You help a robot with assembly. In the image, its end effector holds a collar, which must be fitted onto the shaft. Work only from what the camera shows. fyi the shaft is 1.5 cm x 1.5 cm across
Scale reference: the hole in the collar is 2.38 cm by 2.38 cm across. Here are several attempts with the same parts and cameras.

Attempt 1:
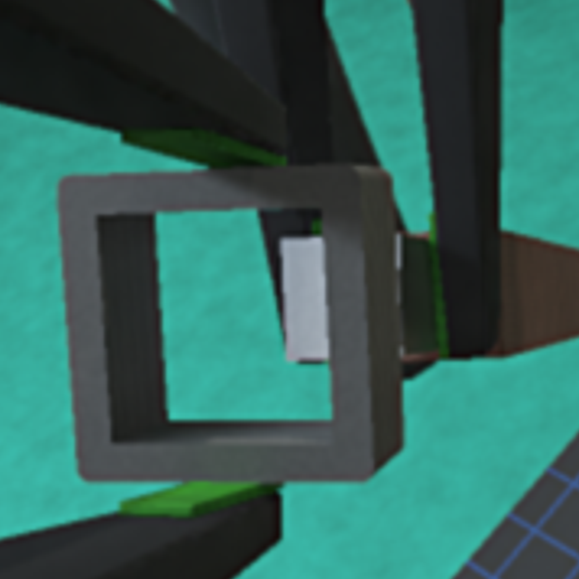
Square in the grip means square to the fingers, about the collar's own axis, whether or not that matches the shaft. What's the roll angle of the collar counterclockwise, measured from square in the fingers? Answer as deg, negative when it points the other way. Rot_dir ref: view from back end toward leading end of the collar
1

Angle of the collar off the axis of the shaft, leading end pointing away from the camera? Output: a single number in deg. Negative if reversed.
3

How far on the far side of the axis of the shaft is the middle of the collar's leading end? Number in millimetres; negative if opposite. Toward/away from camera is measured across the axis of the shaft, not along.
4.7

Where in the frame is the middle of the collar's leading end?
[262, 315]

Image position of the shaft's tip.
[341, 297]

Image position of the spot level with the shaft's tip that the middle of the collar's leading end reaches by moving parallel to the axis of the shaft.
[305, 313]

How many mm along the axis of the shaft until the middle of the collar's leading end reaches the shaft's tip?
13.0 mm

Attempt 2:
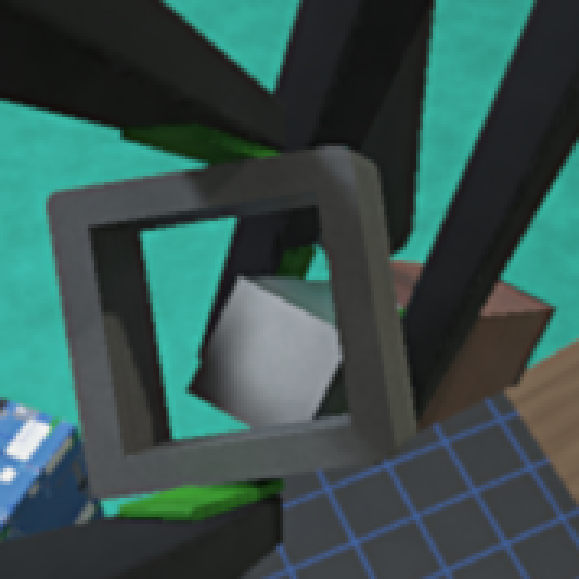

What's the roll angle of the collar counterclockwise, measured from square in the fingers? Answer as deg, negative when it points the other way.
9

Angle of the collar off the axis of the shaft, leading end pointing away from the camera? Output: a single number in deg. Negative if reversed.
5

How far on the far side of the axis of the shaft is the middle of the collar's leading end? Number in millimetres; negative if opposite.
-0.8

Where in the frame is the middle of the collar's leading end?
[258, 320]

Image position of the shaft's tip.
[267, 364]

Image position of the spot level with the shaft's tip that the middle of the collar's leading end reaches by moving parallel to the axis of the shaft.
[269, 320]

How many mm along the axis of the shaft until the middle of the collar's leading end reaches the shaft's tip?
3.1 mm

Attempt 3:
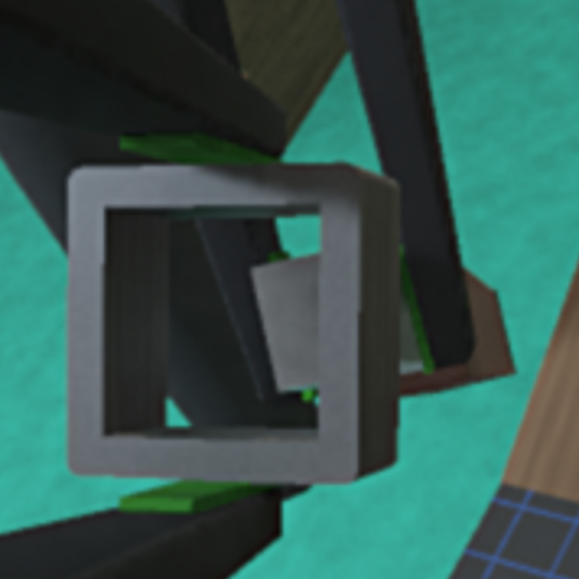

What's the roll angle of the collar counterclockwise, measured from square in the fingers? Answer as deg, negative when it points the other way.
0

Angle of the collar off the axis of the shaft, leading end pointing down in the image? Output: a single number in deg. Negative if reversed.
-2

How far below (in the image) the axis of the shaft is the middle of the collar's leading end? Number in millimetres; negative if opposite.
1.2

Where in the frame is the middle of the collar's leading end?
[265, 322]

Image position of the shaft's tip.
[325, 315]

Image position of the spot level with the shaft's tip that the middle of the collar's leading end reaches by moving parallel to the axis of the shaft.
[281, 325]

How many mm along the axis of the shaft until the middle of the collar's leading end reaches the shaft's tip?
Hard to tell from nearly end-on: roughly 0 to 13 mm. A side view would settle it.

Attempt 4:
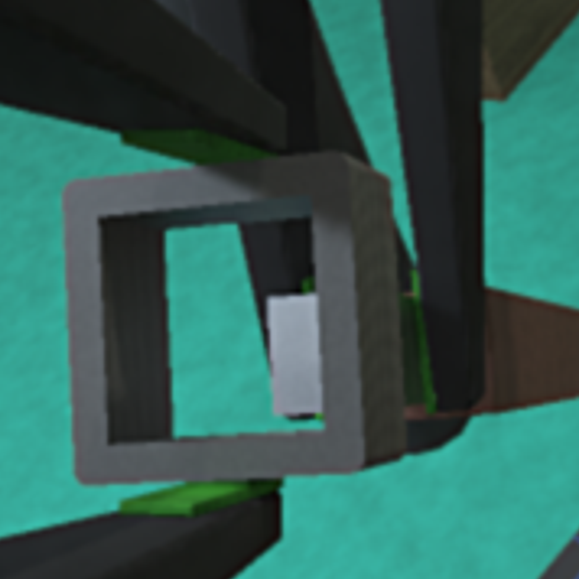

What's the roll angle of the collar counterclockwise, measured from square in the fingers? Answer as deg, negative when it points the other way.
4

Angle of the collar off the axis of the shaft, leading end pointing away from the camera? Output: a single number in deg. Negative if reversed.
0

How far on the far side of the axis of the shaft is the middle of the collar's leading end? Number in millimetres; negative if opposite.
0.3

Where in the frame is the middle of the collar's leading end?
[265, 325]

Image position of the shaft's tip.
[325, 352]

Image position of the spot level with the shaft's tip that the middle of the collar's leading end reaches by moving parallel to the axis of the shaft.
[324, 329]

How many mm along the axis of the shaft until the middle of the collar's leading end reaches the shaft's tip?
16.8 mm

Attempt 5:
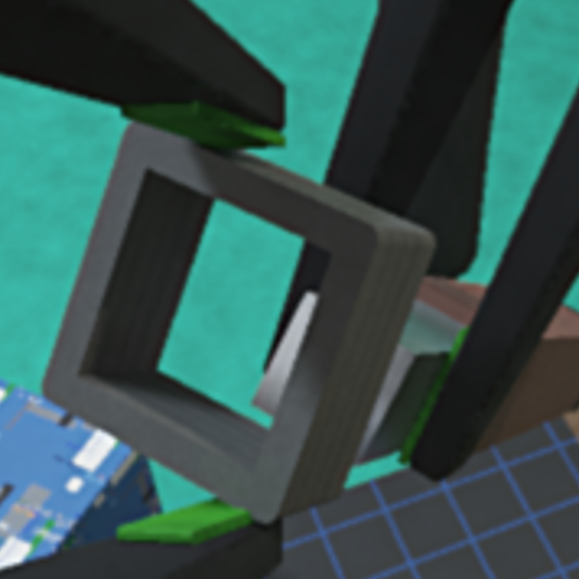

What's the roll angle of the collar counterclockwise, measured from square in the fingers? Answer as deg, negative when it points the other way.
-23

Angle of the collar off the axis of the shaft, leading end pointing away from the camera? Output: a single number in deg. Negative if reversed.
-9

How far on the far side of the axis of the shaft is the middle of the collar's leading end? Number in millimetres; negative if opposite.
4.7

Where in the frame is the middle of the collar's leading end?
[271, 315]

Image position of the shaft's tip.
[331, 379]

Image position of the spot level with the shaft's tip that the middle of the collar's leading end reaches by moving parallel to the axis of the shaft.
[291, 315]

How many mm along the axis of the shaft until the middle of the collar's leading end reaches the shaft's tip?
5.5 mm

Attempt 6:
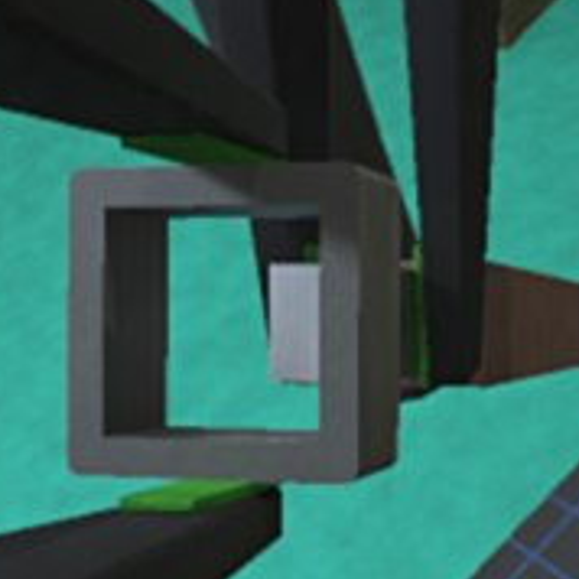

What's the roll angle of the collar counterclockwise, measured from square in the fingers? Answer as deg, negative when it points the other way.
0

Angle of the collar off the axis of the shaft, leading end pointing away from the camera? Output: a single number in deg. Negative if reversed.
0

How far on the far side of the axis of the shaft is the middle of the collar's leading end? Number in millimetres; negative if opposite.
0.0

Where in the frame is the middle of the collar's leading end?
[265, 322]

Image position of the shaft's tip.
[325, 323]

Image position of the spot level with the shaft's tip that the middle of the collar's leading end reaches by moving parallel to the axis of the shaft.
[325, 323]

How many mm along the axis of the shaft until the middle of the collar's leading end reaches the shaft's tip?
17.9 mm
